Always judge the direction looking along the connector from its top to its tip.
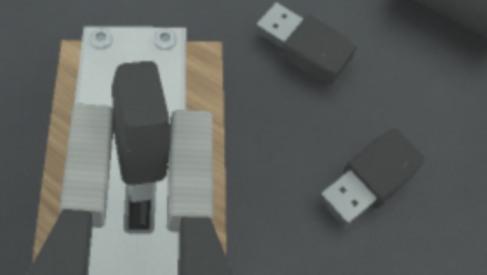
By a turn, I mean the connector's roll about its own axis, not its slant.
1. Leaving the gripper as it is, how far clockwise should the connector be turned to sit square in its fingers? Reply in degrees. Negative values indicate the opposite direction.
+12

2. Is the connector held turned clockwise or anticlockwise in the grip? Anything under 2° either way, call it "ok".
anticlockwise
